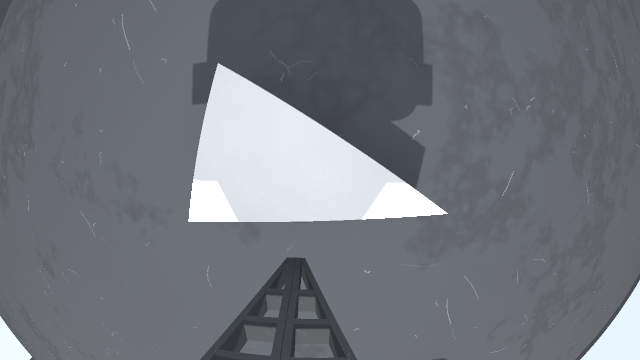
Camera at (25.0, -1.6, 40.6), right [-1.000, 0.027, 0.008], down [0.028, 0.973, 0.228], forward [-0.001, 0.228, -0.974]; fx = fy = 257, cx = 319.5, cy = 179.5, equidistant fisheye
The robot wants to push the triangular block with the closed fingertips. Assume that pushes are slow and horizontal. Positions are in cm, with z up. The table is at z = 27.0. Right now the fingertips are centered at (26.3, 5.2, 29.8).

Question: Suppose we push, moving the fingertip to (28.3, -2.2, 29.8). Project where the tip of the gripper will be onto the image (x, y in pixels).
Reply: (239, 110)

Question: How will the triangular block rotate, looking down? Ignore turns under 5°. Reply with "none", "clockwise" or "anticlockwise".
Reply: clockwise
